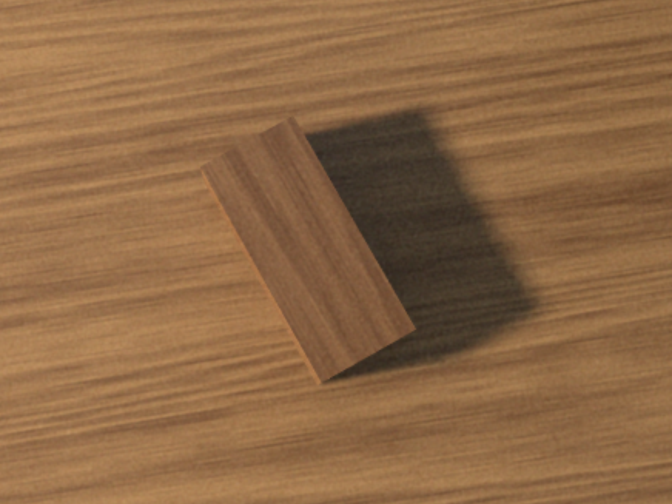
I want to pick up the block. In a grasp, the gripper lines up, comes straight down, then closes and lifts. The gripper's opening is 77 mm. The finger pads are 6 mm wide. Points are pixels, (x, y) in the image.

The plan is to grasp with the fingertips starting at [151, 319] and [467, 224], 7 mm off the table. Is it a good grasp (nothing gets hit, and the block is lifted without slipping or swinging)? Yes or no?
Yes
